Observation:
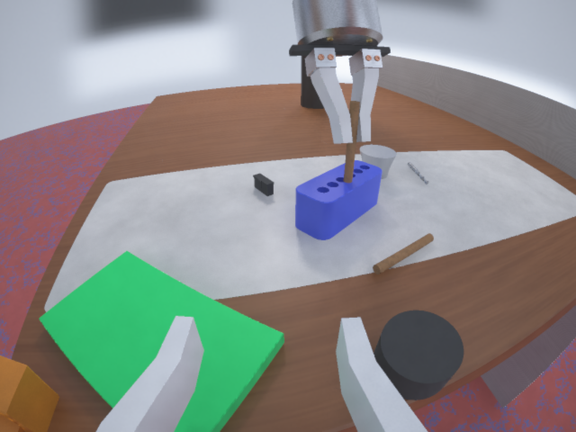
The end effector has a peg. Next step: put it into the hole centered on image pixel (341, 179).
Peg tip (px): x=347, y=181
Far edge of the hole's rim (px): x=341, y=177
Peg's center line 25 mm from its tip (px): x=350, y=155
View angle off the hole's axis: 64°
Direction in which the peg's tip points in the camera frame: [0.00, 0.84, 0.54]
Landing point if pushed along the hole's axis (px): x=347, y=181
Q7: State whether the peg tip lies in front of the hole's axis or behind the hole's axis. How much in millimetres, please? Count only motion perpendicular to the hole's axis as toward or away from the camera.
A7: 1.7 mm in front
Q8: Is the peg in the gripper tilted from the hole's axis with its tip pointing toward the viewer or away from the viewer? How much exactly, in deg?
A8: 0°
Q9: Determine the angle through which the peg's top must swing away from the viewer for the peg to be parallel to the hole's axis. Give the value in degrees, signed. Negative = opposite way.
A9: 0
